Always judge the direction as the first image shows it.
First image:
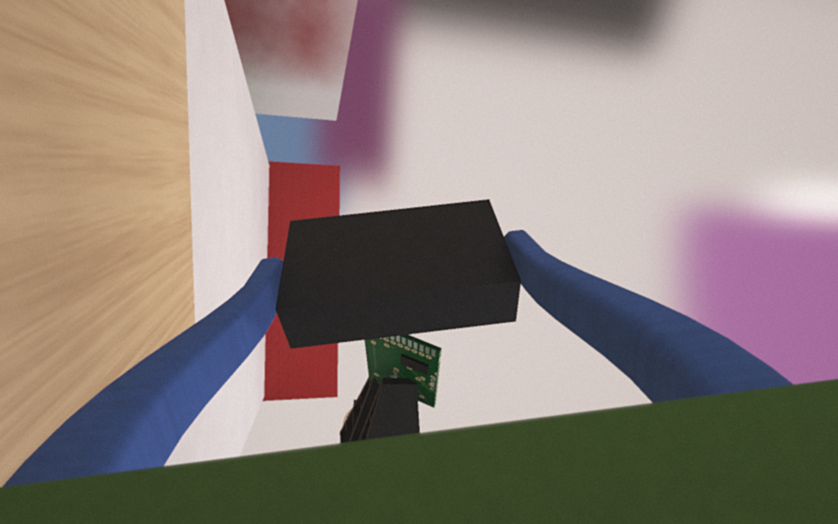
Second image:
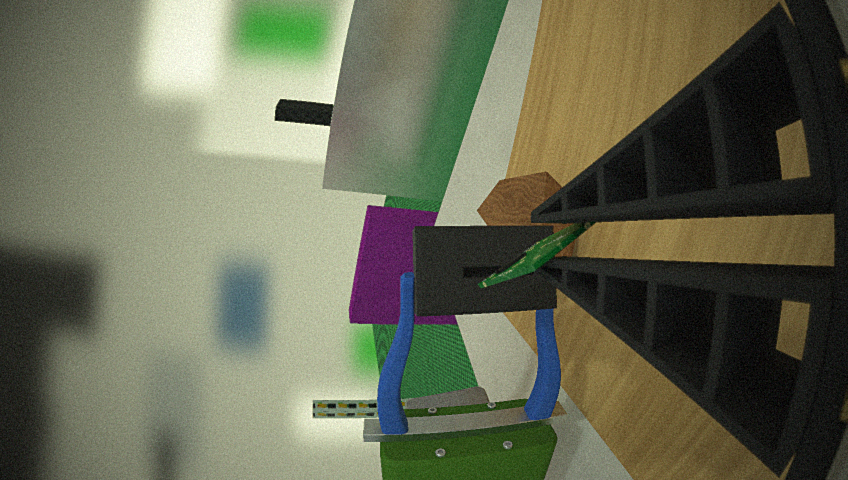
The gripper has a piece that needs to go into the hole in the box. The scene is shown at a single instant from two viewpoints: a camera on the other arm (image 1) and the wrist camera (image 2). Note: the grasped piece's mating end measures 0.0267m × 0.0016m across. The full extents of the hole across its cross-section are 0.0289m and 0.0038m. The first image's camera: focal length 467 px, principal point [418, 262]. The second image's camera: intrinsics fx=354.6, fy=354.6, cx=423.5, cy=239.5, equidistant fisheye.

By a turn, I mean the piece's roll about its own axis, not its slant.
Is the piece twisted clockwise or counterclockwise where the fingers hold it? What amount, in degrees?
Clockwise, 31°

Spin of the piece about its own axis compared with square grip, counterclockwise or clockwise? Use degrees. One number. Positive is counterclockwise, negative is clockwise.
-31
